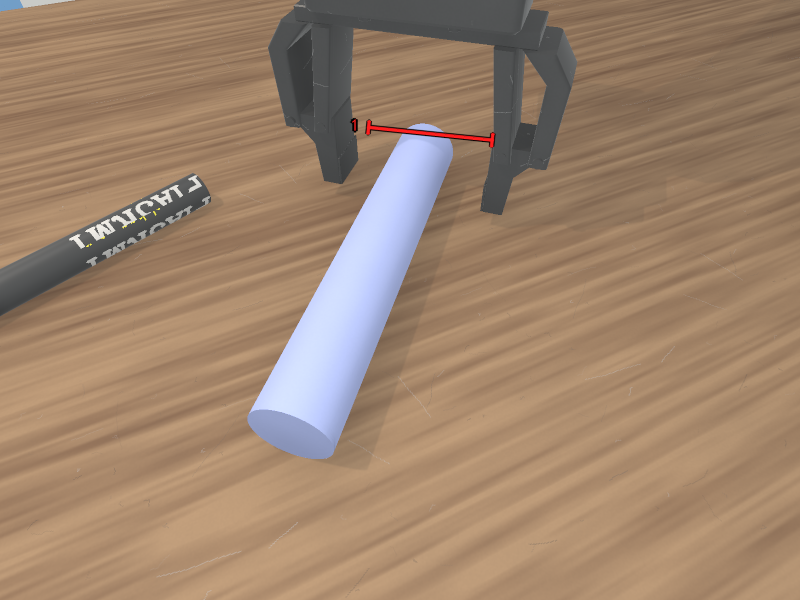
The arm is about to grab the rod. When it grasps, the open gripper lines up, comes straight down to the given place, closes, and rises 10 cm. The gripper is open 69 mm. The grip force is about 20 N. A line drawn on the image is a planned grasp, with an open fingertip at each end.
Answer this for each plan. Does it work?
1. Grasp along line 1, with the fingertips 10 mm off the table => No
